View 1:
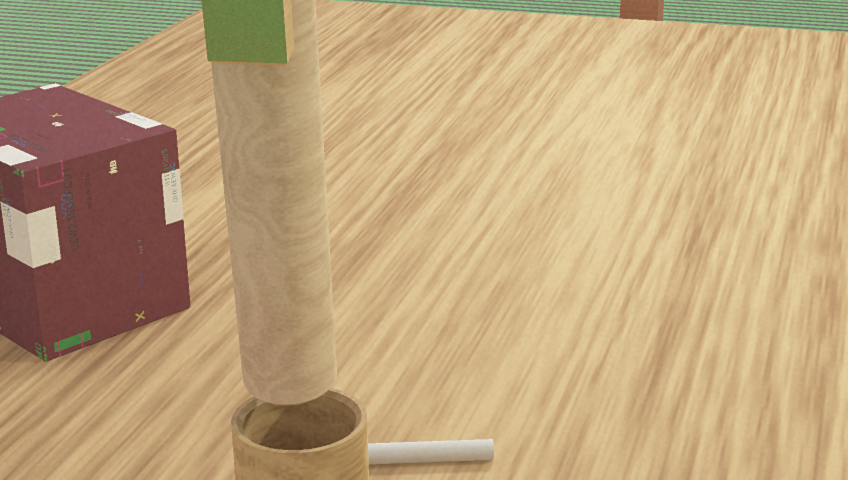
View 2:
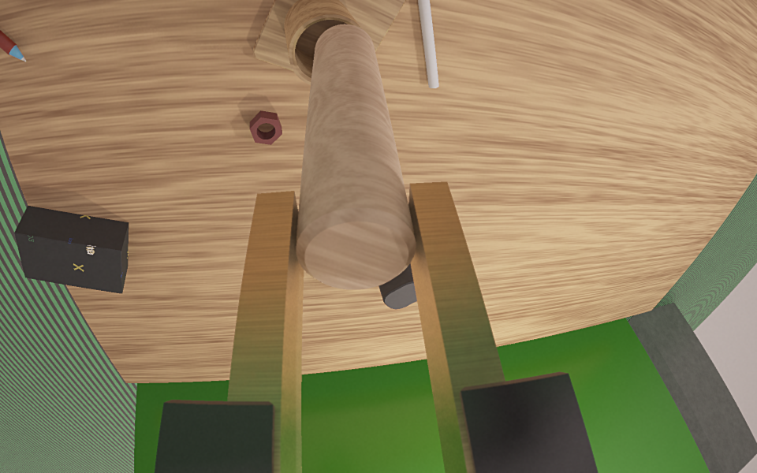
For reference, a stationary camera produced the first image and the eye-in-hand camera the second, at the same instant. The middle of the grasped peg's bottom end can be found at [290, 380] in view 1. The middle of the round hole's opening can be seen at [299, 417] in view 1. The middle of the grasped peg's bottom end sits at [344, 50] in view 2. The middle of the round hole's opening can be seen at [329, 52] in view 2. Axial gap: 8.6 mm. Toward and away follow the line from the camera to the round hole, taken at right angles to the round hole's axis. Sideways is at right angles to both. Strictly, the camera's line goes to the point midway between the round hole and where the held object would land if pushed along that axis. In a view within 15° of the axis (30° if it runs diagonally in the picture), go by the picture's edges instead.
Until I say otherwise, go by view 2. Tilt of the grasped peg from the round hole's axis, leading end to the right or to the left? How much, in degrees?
right, 8°
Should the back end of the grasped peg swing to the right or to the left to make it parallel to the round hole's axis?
right
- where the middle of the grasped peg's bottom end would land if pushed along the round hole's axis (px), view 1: [291, 406]
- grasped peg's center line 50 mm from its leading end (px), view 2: [347, 98]
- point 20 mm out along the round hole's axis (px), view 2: [335, 67]
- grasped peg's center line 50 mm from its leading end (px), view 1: [278, 233]
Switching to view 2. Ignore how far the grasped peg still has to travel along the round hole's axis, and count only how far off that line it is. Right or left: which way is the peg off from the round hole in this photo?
It's off to the right.
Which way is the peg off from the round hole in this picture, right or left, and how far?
Right, 7 mm
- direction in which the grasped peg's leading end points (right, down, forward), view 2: [-0.08, -0.72, 0.68]
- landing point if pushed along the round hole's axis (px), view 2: [341, 44]
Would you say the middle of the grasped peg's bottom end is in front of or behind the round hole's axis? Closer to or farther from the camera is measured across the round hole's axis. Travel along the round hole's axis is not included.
in front
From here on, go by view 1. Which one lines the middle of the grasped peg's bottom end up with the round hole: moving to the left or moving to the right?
right
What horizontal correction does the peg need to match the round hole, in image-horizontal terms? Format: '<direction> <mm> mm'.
right 2 mm
